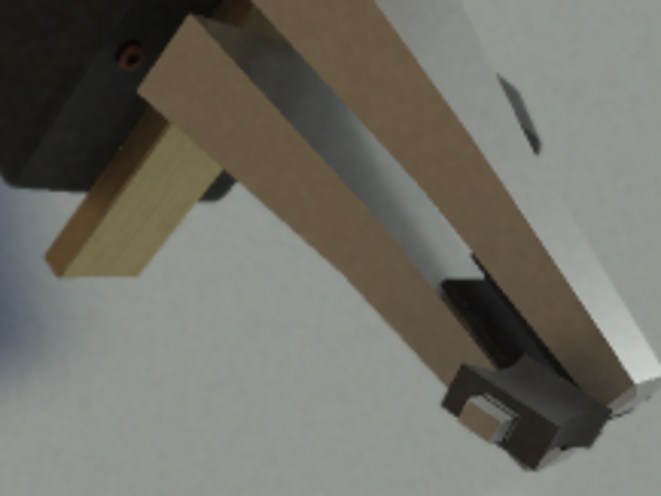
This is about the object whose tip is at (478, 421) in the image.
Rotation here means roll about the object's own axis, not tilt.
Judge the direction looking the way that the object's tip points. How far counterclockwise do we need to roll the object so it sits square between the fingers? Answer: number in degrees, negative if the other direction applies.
+21
